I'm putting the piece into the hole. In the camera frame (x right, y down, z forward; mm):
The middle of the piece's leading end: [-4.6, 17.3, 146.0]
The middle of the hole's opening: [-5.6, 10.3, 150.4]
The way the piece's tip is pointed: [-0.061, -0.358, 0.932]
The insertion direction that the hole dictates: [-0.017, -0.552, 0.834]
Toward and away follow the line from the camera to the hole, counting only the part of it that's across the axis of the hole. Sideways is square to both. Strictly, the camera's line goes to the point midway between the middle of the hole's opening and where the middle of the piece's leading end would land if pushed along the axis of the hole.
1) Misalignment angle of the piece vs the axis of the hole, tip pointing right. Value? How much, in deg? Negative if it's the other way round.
-2.1
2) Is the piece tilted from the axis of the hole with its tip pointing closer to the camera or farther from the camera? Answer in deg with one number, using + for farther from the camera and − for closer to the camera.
+12.5
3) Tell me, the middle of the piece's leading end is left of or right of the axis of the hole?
Right
